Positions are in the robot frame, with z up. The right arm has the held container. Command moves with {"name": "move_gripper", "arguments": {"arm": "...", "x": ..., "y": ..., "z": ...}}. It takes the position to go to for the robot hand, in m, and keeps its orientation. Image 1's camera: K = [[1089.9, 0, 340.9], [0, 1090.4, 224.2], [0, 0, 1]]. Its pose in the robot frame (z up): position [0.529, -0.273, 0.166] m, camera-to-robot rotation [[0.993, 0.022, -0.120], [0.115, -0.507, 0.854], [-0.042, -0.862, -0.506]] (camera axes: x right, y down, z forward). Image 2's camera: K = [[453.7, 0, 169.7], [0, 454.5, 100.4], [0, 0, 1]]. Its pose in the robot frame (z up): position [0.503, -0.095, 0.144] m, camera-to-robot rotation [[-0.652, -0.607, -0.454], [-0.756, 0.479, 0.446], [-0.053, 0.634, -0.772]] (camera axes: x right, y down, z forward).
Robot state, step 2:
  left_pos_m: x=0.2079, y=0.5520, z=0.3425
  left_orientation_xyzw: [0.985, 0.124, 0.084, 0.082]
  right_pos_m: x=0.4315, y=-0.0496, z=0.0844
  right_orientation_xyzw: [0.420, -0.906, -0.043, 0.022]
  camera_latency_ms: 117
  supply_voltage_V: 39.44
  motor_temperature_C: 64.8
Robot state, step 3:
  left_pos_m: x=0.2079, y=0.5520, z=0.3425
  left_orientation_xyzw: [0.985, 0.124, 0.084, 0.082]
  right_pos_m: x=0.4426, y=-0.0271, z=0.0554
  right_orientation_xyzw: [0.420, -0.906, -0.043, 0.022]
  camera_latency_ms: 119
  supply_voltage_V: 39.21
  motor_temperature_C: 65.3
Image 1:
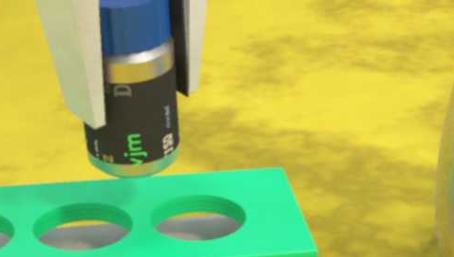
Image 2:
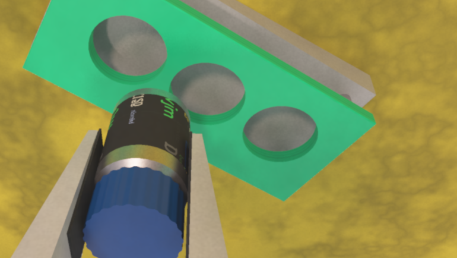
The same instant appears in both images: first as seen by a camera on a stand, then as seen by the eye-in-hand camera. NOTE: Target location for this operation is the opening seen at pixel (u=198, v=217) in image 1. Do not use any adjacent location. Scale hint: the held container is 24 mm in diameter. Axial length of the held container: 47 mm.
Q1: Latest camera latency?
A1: 119 ms
